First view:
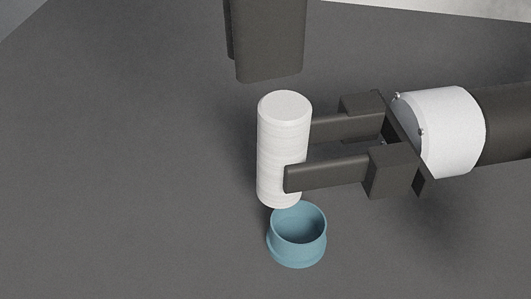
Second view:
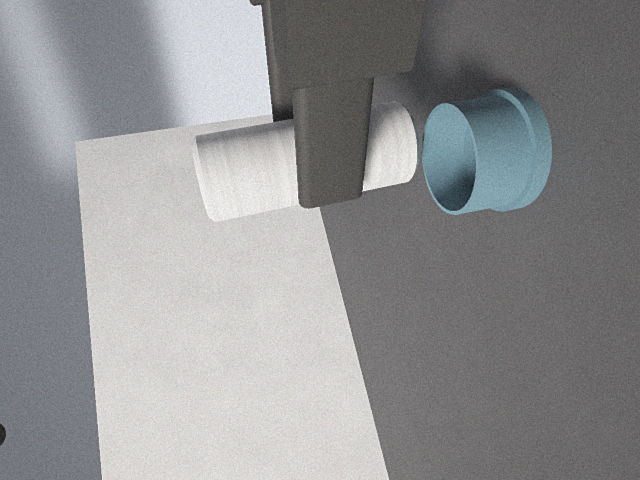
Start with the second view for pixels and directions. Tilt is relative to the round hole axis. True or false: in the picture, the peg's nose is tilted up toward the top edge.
True

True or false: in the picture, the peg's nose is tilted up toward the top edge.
True

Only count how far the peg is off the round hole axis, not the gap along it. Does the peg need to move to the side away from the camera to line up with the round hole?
No

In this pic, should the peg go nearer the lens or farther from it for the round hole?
Nearer

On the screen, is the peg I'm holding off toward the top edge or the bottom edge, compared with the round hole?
top
